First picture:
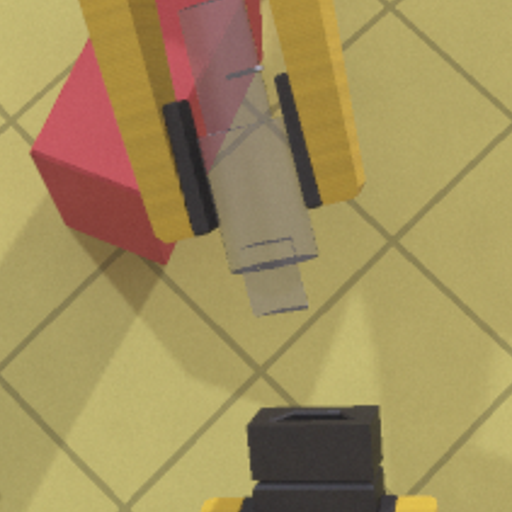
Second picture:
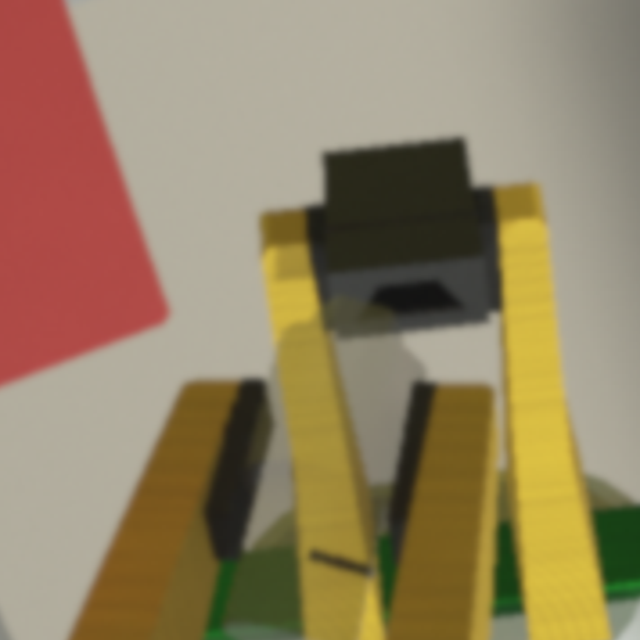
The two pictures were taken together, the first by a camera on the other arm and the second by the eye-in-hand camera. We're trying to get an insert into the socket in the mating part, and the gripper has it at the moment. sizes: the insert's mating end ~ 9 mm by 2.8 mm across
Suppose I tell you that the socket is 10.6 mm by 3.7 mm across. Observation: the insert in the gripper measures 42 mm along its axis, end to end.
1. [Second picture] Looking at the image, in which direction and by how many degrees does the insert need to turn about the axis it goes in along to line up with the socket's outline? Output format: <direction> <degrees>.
counterclockwise 21

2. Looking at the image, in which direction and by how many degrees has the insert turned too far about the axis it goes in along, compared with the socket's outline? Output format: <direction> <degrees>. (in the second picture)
clockwise 21

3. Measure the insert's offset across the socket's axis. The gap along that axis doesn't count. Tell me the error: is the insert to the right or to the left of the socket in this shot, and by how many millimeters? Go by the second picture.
To the left, 4.7 millimeters

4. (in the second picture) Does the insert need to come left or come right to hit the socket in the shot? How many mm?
Right, 4.7 mm

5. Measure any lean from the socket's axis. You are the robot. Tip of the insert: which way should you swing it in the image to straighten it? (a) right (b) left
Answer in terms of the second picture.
b

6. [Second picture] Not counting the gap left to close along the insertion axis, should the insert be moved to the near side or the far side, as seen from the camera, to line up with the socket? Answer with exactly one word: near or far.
far

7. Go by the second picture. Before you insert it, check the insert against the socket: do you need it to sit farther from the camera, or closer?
Farther
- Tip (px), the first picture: [286, 310]
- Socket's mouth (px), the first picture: [313, 415]
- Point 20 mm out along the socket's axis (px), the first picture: [303, 261]
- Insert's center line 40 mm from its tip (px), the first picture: [212, 14]
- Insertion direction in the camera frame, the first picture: [0.03, 0.98, 0.22]
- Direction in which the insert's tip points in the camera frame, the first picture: [0.22, 0.95, 0.22]
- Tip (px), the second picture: [363, 313]
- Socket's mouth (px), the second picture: [409, 299]
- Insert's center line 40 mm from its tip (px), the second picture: [292, 629]
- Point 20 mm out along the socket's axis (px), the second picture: [423, 427]
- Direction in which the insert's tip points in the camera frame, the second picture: [0.01, -0.55, 0.83]
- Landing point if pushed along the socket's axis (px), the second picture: [358, 238]
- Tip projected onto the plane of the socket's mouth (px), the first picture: [293, 398]
